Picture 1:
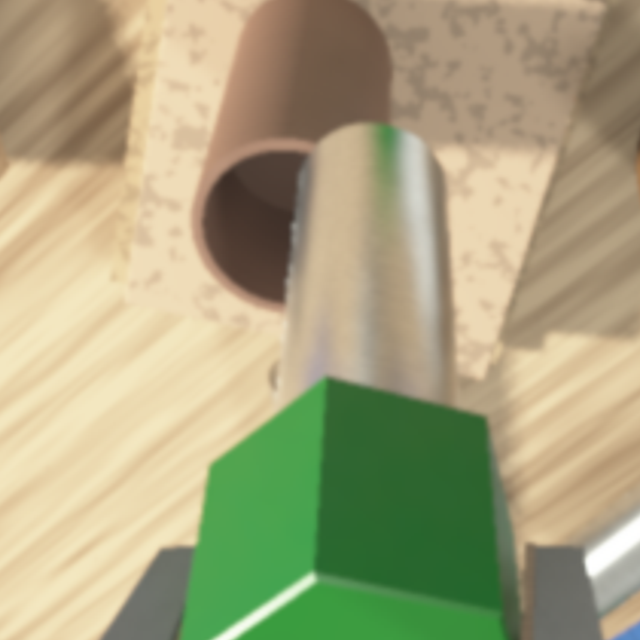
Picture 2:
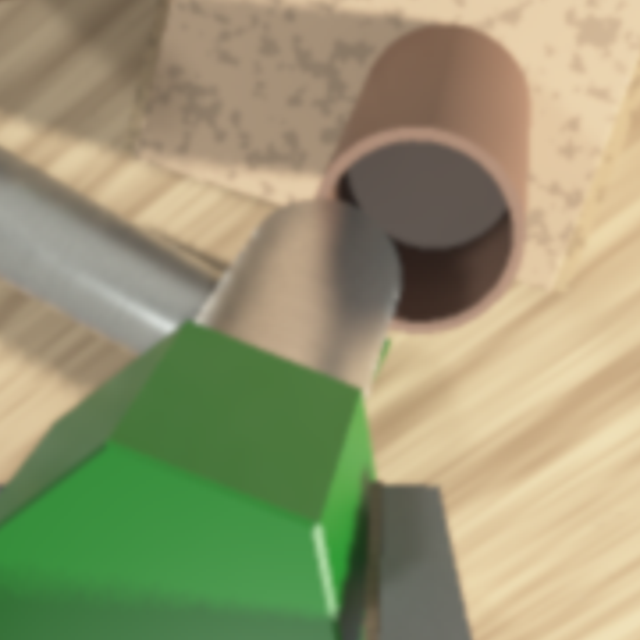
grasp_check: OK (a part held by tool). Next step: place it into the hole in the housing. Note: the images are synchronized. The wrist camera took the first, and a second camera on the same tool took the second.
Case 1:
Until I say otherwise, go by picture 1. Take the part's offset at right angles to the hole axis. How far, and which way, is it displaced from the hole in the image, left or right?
13 mm right
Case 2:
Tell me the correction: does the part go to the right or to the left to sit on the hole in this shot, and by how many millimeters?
To the left, 13 millimeters
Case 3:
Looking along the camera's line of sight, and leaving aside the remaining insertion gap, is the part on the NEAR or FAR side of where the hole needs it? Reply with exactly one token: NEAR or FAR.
NEAR
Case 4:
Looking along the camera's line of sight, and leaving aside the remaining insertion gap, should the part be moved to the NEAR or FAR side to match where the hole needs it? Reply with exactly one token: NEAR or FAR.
FAR
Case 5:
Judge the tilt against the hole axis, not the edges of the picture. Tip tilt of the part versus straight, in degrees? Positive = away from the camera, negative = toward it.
-2.9°
